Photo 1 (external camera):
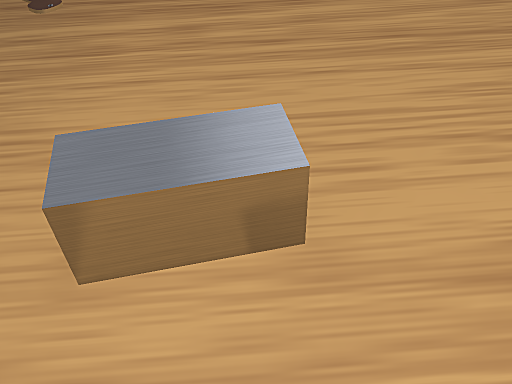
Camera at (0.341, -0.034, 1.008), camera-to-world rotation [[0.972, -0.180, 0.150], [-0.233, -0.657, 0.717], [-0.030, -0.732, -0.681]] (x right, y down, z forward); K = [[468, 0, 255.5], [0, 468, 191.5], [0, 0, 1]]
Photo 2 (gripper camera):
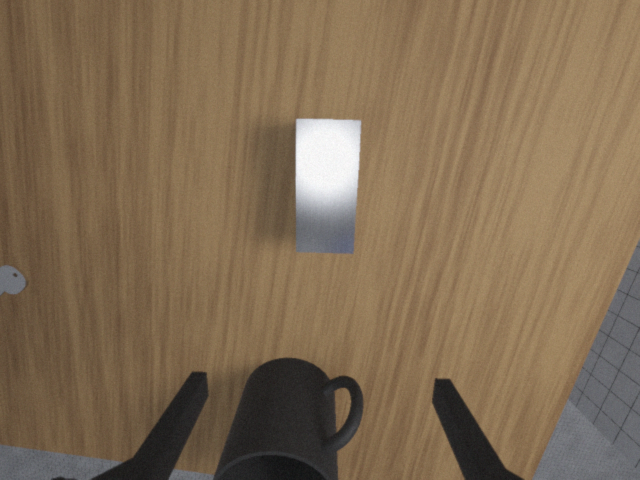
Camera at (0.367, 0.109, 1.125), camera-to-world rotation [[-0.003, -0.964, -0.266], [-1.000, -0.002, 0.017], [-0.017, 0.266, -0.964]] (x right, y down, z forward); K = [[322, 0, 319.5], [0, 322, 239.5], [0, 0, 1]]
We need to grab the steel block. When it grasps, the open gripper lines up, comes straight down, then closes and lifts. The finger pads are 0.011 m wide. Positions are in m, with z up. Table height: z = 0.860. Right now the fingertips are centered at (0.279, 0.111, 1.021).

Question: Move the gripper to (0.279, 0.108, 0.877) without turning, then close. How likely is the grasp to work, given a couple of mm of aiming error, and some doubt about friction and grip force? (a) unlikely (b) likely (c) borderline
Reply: a

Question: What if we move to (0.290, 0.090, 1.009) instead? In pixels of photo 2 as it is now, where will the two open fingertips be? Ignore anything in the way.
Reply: (265, 341) and (478, 347)

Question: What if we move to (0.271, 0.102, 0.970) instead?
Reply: (258, 331) and (418, 335)

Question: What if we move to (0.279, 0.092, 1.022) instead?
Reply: (256, 386) and (484, 393)

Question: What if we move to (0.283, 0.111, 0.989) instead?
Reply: (230, 331) and (412, 336)
